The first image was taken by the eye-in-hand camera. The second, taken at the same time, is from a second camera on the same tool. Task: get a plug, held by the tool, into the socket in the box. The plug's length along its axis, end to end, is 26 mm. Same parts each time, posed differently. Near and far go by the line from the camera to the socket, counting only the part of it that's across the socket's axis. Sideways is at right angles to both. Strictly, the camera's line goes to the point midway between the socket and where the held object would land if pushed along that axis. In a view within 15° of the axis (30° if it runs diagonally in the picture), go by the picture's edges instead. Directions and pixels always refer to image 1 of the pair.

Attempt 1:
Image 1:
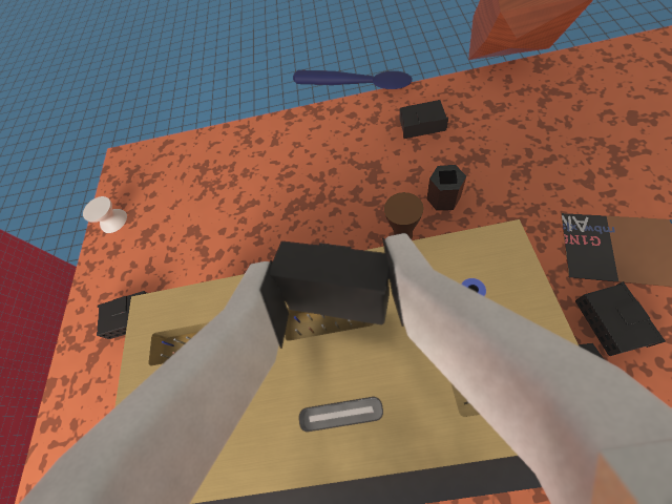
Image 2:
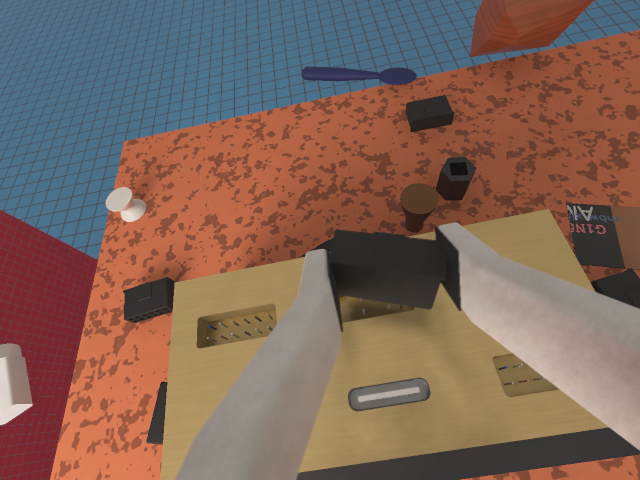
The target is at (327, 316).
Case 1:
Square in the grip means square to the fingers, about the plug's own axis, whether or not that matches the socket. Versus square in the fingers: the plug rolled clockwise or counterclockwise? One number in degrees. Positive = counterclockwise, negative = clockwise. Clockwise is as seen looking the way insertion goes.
-20
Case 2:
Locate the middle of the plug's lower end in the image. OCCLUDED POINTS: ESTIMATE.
(338, 301)
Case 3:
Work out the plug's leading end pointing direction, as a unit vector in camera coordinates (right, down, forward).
[0.13, 0.60, 0.79]

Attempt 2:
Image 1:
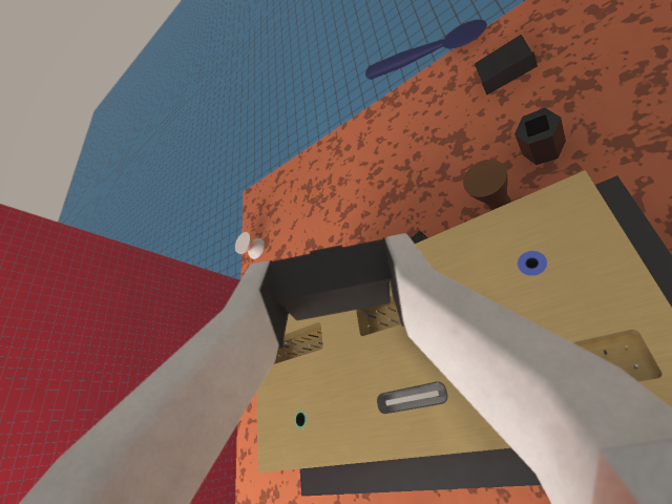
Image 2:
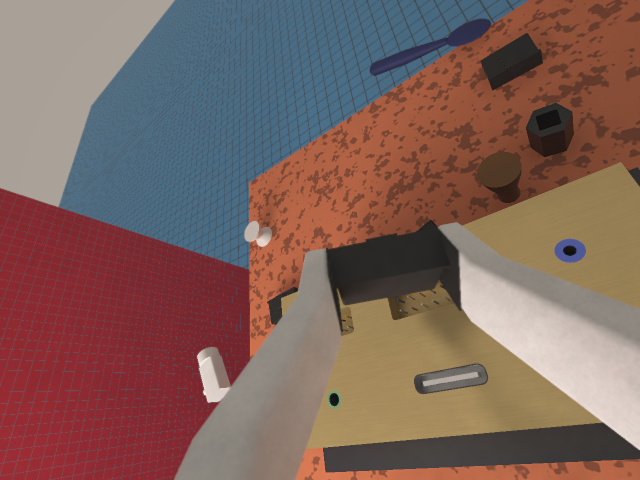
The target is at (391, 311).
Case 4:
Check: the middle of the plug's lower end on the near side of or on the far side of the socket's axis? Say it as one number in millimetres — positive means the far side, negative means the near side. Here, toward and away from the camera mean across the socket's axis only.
2.1
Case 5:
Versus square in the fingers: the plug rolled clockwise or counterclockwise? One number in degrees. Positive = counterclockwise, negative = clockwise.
0
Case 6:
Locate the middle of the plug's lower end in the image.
(339, 295)
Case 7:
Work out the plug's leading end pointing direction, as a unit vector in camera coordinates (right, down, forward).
[0.16, 0.45, 0.88]

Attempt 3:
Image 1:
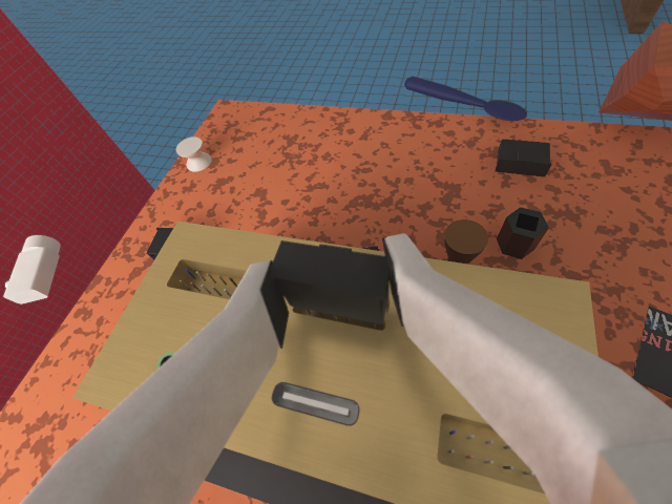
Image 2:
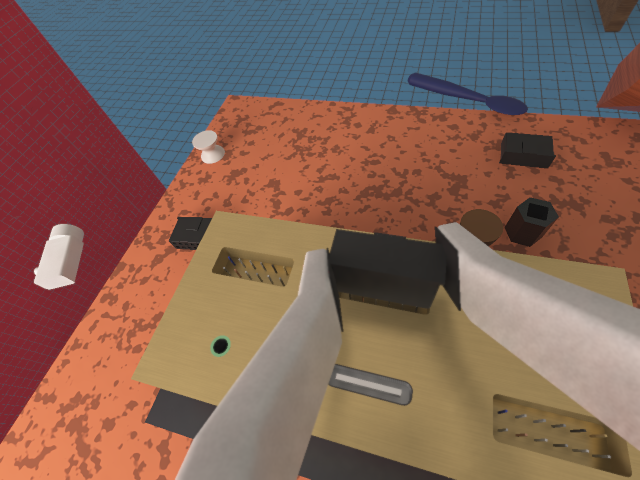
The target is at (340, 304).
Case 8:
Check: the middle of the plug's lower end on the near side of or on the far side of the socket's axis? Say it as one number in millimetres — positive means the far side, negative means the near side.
-0.2
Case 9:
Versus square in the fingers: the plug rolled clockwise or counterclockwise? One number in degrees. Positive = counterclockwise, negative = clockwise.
-22
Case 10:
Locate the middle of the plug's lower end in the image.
(338, 298)
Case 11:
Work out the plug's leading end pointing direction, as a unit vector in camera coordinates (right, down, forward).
[0.13, 0.53, 0.84]

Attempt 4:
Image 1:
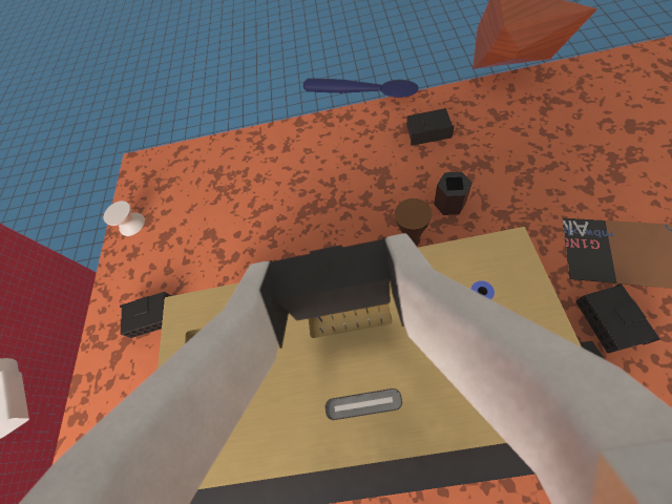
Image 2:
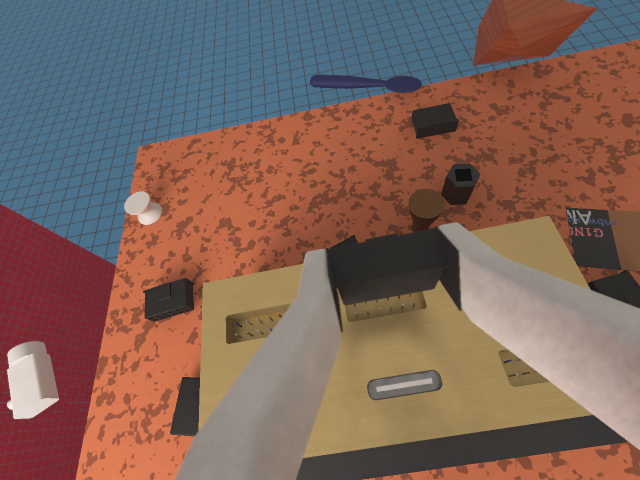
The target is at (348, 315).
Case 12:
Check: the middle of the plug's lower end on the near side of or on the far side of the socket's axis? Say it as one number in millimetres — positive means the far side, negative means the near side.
0.0
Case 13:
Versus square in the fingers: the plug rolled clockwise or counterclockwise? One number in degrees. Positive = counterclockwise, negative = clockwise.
0
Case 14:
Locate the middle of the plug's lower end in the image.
(339, 295)
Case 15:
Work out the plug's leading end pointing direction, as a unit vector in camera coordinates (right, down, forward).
[0.16, 0.45, 0.88]

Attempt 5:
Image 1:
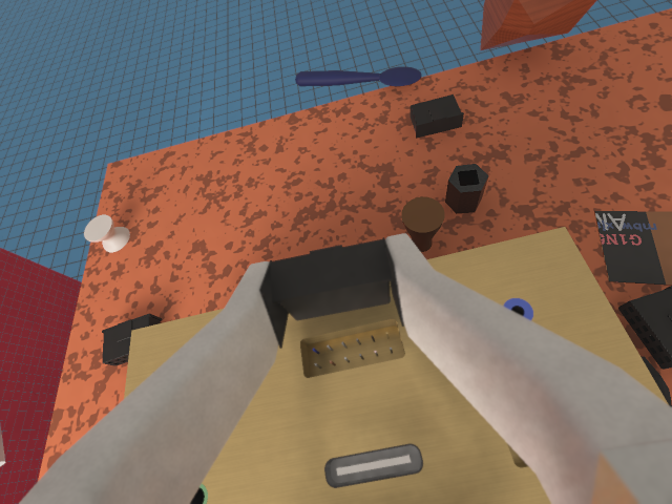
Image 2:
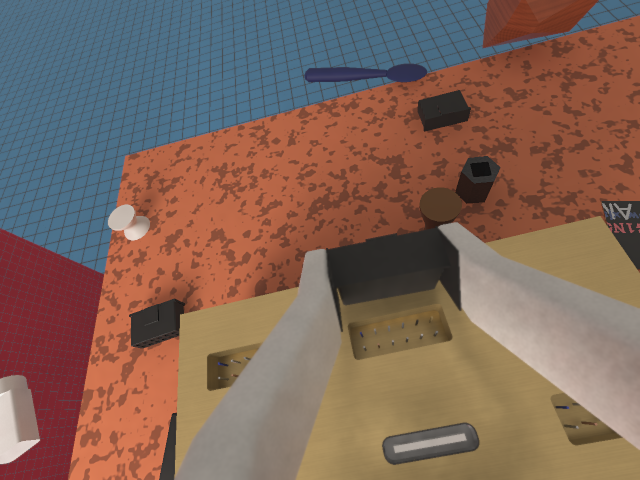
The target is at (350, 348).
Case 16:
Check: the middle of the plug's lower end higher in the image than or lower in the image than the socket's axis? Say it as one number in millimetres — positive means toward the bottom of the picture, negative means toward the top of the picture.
-20.3
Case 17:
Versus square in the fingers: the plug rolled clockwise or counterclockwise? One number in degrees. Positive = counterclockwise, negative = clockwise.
0
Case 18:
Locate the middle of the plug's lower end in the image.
(339, 295)
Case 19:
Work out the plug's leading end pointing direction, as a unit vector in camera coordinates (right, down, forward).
[0.16, 0.45, 0.88]

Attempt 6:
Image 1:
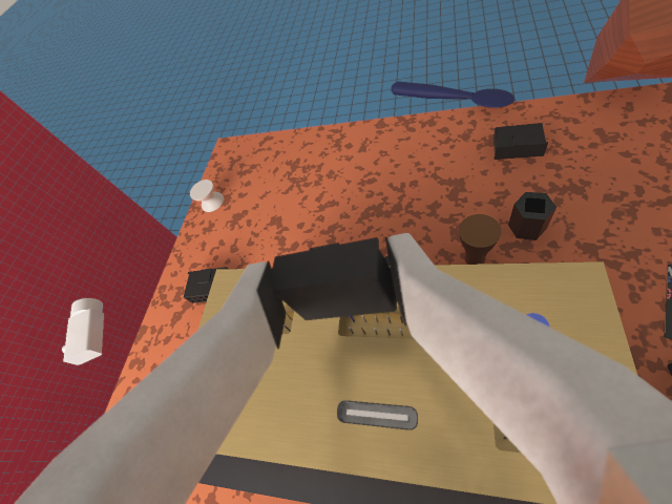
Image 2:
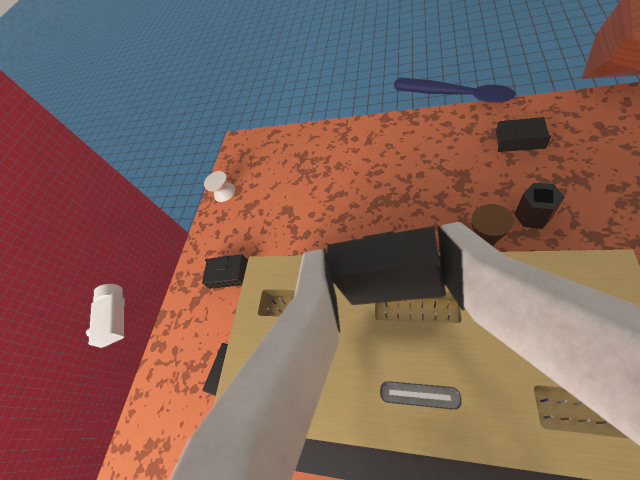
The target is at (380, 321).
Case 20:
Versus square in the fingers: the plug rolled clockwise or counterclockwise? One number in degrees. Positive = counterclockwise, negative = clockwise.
-12
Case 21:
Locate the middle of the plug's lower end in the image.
(349, 299)
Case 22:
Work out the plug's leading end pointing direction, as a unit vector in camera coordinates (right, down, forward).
[0.41, 0.56, 0.72]
